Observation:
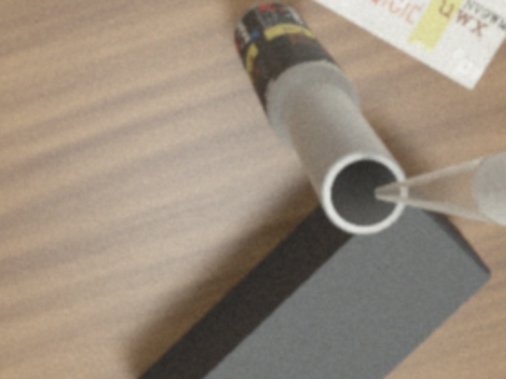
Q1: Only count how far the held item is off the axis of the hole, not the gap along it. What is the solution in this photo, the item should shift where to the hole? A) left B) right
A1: A
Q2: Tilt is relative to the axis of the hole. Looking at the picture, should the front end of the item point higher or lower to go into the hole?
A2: higher
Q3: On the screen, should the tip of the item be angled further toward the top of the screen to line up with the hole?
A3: Yes
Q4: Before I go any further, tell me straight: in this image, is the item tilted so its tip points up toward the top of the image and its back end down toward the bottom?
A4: No
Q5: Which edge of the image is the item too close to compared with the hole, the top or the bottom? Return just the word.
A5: top
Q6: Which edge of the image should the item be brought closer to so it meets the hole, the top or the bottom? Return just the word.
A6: bottom
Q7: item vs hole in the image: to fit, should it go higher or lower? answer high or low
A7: low
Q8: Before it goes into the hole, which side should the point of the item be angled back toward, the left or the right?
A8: It should be angled back toward the right.
